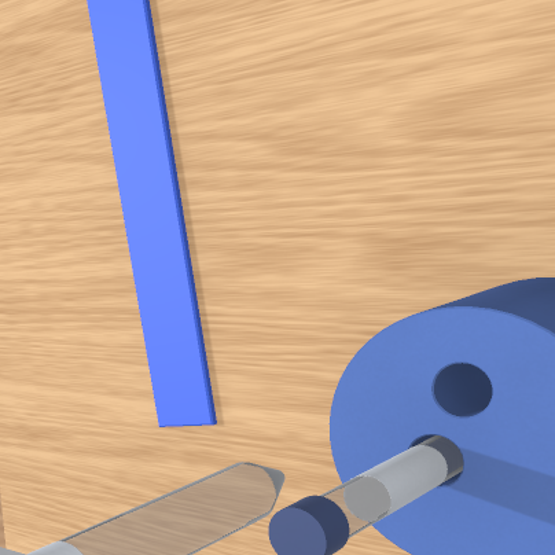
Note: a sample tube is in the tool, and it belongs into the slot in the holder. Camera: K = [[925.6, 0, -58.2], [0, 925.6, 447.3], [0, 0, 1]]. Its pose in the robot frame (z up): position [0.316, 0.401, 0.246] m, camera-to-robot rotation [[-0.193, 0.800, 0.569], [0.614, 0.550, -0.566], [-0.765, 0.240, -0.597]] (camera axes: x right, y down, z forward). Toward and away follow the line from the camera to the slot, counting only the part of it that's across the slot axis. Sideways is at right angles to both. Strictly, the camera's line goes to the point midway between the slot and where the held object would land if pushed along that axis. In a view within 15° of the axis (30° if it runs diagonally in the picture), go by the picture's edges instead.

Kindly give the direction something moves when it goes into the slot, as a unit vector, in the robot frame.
[0.00, 0.00, -1.00]

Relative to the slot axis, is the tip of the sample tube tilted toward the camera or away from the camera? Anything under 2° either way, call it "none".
none

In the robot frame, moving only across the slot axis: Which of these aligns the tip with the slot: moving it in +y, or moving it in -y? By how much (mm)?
-y, 0.4 mm

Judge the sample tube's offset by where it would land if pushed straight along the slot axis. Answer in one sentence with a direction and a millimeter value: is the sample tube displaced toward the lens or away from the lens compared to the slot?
It is displaced 0.8 mm toward the lens.

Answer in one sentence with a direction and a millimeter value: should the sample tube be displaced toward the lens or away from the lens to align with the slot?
It should be displaced 0.8 mm away from the lens.

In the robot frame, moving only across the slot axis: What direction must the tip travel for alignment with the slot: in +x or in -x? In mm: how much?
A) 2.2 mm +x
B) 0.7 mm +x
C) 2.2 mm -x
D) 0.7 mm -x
B

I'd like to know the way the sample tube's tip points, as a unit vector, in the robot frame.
[0.00, 0.00, -1.00]

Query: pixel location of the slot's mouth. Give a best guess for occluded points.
[461, 390]

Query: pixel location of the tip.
[278, 476]

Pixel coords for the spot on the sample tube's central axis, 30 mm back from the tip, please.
[162, 531]

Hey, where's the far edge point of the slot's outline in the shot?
[436, 402]

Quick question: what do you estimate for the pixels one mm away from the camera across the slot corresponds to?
4.9

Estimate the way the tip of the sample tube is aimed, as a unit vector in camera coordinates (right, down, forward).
[0.77, -0.24, 0.60]

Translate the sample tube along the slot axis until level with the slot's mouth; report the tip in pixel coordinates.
[465, 388]
